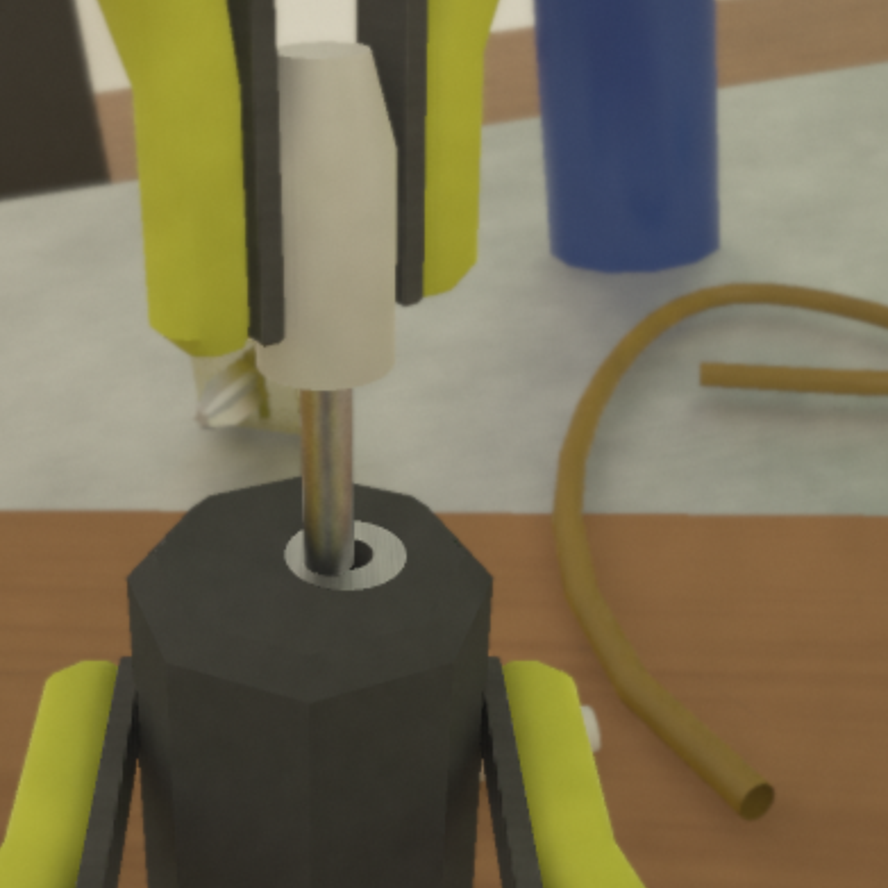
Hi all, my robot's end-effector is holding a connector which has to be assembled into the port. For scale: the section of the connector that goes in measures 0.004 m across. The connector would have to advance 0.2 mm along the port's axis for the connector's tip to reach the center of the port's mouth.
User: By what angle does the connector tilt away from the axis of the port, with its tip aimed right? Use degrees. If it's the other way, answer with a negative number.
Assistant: 1.0
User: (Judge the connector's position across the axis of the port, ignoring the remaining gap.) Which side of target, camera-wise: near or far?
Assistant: Near.
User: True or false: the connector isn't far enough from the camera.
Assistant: True
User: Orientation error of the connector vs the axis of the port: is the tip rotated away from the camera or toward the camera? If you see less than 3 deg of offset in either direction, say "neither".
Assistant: neither
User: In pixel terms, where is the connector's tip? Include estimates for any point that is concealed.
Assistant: (328, 567)
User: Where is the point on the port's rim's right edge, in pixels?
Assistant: (373, 554)
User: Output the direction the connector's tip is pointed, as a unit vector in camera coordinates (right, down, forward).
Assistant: [0.02, 0.94, 0.35]
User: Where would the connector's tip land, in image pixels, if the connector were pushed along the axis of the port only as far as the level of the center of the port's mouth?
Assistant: (328, 569)
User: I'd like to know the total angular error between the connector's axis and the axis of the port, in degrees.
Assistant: 1.5
